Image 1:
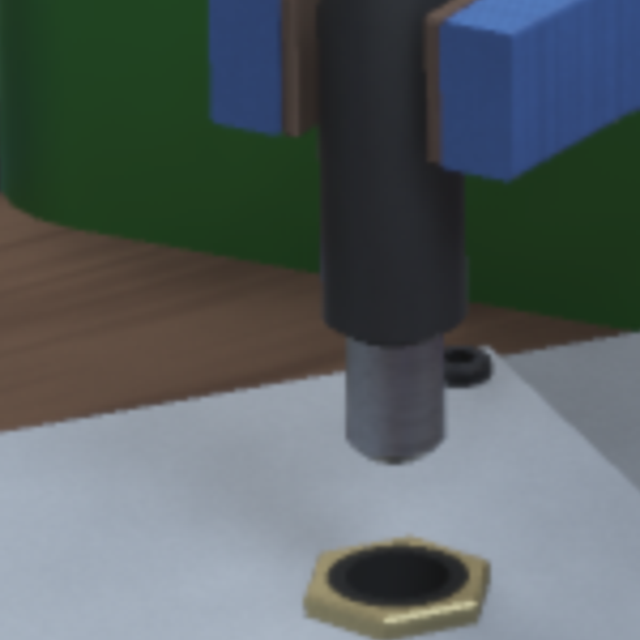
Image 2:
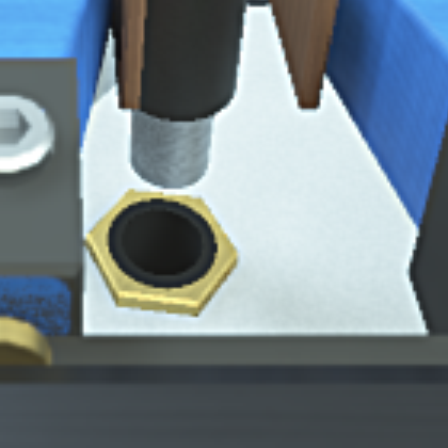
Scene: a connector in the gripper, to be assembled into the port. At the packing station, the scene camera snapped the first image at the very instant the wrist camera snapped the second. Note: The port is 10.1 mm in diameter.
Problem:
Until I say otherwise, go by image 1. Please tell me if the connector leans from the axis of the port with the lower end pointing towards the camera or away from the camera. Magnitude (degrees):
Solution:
0°
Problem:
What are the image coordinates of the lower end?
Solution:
[395, 449]
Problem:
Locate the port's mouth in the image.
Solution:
[397, 576]
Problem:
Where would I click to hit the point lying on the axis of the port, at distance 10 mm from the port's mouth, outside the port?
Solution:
[396, 480]
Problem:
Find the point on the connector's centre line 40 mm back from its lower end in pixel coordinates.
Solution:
[390, 54]
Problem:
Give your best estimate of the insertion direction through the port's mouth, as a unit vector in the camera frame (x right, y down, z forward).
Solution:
[-0.01, 0.94, 0.35]
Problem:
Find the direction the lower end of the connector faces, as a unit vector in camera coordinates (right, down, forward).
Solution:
[-0.01, 0.94, 0.35]
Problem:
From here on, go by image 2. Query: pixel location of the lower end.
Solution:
[168, 166]
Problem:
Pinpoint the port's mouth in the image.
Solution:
[161, 242]
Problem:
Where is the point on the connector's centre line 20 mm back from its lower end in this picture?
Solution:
[179, 36]
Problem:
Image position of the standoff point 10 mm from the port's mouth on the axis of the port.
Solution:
[166, 185]
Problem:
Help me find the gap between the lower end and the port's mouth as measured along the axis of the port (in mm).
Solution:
13 mm
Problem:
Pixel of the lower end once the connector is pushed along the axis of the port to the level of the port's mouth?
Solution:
[161, 242]
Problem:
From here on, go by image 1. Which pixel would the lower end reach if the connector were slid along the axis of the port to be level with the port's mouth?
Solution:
[397, 576]
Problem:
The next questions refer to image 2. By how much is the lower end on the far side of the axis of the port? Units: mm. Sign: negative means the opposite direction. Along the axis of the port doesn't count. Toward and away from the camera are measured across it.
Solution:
0
